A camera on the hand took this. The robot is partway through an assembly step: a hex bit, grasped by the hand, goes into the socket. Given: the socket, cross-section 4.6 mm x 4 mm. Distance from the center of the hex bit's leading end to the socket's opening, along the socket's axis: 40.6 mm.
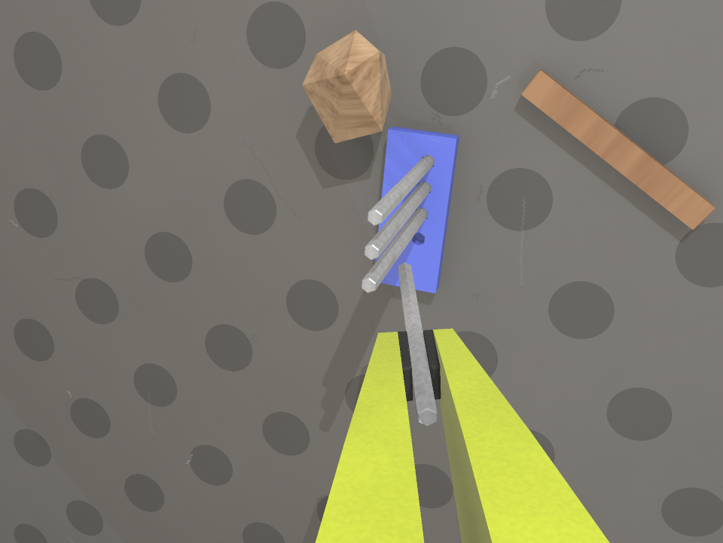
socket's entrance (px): (418, 239)
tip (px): (404, 268)
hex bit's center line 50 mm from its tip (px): (419, 366)
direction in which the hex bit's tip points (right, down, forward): [0.00, -0.39, 0.92]
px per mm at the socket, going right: 3.1
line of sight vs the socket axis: 21°
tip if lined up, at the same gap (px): (387, 284)
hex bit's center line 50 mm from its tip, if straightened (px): (349, 354)
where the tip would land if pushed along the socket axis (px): (433, 225)
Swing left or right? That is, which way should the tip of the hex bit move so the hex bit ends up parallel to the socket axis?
right
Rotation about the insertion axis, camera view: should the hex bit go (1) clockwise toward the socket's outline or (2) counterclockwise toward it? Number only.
1
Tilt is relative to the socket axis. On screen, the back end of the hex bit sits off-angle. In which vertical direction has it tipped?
Down
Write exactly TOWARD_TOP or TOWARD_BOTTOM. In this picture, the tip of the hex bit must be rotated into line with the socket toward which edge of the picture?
TOWARD_BOTTOM
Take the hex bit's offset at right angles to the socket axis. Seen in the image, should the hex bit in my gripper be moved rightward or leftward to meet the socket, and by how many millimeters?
Leftward, 4.6 mm
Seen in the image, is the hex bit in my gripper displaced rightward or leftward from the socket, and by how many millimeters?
Rightward, 4.6 mm
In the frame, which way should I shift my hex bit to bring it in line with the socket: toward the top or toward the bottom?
bottom
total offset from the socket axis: 6.8 mm
